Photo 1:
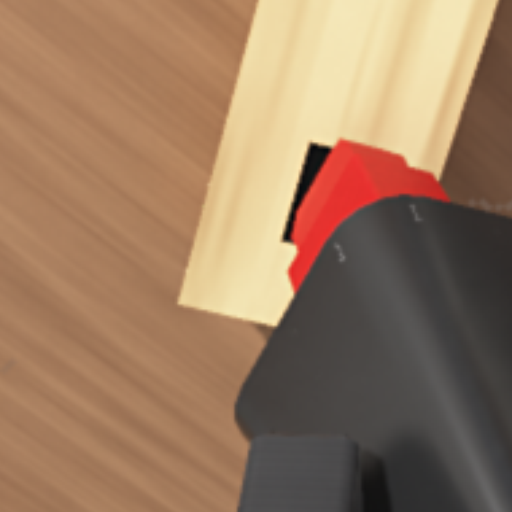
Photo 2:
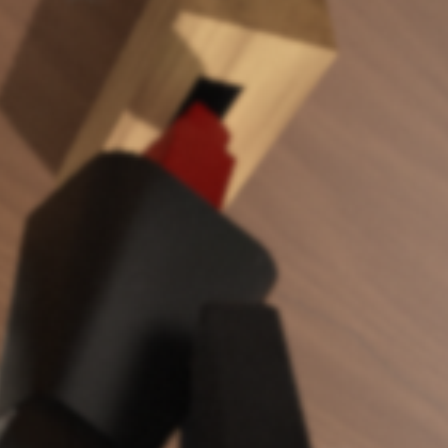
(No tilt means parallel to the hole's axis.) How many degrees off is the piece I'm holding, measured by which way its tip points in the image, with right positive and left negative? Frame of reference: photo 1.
-20°
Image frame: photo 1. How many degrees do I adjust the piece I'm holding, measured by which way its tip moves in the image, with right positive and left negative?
20°
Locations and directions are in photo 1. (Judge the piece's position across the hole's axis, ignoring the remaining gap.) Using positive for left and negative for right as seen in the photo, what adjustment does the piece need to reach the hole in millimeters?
+0.9 mm
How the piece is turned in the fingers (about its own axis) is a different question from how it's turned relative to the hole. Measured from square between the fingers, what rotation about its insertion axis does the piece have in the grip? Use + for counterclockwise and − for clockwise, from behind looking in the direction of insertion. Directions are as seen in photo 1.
-29°
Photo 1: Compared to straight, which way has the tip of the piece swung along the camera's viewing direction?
Toward the camera
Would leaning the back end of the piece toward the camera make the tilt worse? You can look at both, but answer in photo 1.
No
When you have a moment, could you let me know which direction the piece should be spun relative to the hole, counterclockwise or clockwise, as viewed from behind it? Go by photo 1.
Counterclockwise
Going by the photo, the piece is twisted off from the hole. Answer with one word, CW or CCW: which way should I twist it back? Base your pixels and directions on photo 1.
CCW
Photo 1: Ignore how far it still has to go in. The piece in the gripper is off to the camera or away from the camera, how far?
To the camera, 3.0 mm.
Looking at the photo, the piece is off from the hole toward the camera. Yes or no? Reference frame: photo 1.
Yes
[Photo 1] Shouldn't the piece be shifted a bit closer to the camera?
No
